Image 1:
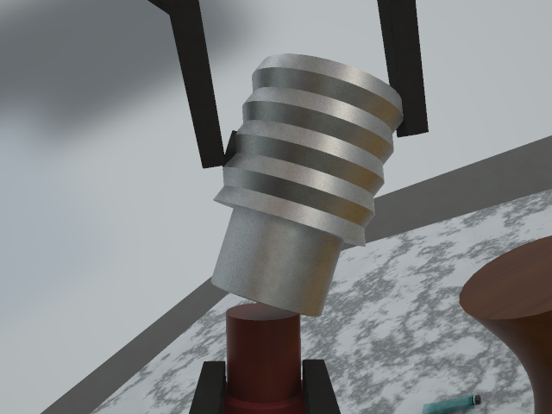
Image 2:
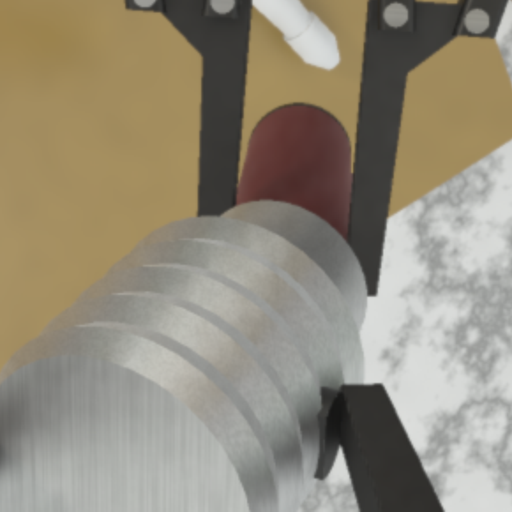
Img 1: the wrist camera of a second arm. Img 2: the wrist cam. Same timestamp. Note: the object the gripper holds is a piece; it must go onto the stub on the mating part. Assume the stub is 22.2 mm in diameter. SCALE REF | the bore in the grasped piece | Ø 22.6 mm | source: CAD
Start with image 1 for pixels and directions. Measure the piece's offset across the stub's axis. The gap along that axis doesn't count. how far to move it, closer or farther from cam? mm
farther, 11.1 mm
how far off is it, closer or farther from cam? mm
closer, 11.1 mm
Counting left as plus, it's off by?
-0.8 mm
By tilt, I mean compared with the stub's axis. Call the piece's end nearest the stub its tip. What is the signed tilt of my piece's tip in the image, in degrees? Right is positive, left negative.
-18°
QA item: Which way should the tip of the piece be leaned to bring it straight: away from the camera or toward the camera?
The tip should be leaned 6° away from the camera.
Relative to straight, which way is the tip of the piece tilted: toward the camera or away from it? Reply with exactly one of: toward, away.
toward
